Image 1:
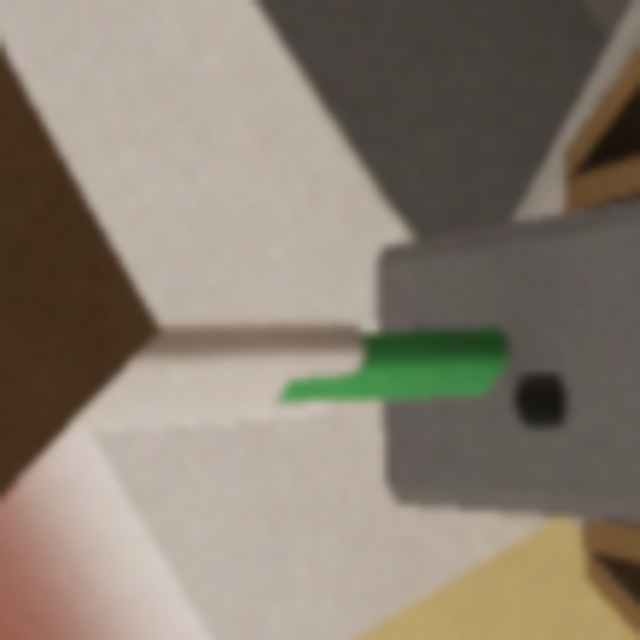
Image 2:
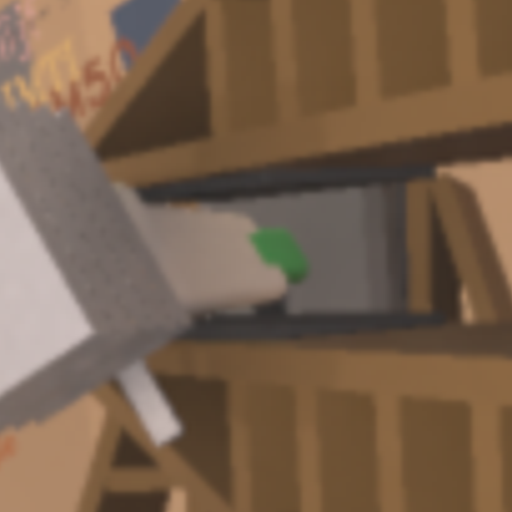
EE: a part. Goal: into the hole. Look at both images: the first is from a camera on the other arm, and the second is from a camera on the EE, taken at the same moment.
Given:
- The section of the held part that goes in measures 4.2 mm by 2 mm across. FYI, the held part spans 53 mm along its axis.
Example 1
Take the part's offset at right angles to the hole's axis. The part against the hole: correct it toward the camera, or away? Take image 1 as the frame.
toward the camera
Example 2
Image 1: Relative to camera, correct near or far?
Near
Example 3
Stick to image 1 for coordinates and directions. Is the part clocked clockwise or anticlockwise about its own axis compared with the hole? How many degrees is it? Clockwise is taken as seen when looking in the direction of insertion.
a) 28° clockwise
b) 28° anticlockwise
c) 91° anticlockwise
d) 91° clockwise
b
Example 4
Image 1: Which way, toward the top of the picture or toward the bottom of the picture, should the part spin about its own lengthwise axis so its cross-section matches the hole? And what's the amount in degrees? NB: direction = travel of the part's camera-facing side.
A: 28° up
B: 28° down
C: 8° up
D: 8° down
B
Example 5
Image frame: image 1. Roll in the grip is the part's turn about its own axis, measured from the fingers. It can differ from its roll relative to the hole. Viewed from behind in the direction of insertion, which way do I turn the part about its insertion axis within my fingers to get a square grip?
Clockwise
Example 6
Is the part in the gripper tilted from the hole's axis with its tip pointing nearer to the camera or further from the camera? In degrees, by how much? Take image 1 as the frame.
0°
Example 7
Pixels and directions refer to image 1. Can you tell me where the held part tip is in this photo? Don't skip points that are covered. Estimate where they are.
(490, 360)
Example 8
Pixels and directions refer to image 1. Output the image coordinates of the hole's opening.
(539, 400)
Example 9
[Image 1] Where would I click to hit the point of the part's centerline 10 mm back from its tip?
(291, 370)
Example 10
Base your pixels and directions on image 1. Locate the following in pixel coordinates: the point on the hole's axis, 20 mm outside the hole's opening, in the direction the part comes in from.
(121, 425)
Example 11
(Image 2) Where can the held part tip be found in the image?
(288, 255)
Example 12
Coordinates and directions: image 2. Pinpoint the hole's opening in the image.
(269, 288)
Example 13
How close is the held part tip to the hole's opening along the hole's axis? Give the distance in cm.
0.12 cm
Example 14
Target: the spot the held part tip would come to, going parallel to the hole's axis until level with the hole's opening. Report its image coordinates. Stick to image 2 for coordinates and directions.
(293, 255)
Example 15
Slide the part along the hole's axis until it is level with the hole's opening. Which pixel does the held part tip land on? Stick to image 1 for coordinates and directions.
(512, 359)
